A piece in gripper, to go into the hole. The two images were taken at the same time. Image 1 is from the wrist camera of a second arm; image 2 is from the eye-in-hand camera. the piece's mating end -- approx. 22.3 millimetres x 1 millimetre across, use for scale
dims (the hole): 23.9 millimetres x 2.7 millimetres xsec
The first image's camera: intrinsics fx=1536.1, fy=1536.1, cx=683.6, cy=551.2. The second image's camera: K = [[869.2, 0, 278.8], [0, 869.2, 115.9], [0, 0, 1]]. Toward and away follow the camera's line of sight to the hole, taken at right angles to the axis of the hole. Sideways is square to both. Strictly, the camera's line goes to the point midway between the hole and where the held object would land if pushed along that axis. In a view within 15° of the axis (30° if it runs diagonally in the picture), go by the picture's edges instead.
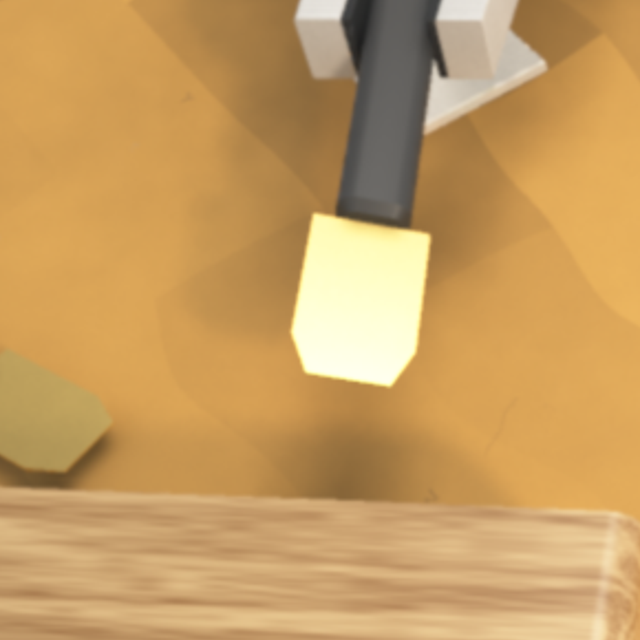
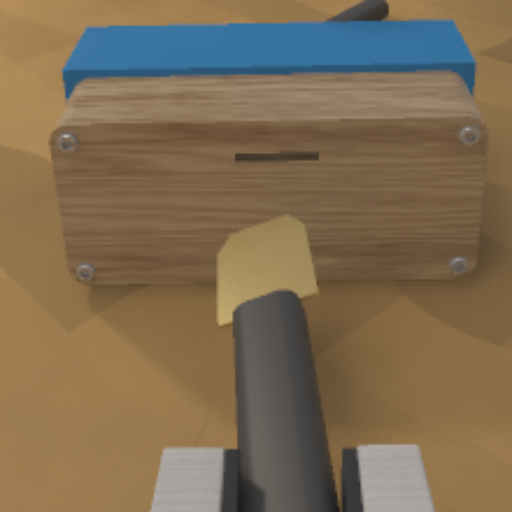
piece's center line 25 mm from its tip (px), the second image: (265,280)
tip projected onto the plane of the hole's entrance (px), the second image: (261,157)

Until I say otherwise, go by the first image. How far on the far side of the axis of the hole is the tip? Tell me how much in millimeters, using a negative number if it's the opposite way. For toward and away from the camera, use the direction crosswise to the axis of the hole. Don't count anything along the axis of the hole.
-1.8

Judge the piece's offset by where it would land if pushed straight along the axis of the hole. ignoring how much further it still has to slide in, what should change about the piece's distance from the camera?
make it farther

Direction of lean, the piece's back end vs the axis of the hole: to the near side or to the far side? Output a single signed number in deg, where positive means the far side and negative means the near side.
-1.7

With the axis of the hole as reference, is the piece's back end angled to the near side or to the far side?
near side
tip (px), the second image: (259,225)
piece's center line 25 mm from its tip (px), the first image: (364,272)

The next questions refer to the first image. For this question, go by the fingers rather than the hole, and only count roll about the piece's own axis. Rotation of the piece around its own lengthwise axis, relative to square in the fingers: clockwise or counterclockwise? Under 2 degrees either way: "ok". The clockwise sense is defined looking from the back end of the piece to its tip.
counterclockwise

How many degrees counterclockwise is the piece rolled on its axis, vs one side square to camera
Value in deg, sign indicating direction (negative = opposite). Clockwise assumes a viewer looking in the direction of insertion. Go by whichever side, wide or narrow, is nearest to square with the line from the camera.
-1.3
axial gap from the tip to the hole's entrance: 35.0 mm
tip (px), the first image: (348,379)
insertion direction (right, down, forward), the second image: [0.00, -0.44, 0.90]
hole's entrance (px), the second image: (276,157)

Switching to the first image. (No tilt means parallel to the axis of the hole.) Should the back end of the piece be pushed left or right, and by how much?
Right, 5.3°
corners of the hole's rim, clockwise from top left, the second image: (234,153), (318,152), (318,160), (235,162)

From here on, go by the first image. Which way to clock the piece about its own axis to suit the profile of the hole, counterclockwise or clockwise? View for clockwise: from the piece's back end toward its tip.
clockwise
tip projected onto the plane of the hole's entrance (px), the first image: (304,537)
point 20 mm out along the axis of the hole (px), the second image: (276,193)
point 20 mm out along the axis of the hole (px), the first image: (307,443)
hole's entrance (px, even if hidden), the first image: (280,536)
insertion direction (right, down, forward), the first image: [-0.10, 0.83, -0.54]

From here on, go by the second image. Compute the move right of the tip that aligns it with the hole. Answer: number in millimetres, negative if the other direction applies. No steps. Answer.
4.3

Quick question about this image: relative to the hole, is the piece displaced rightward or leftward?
It's displaced leftward.
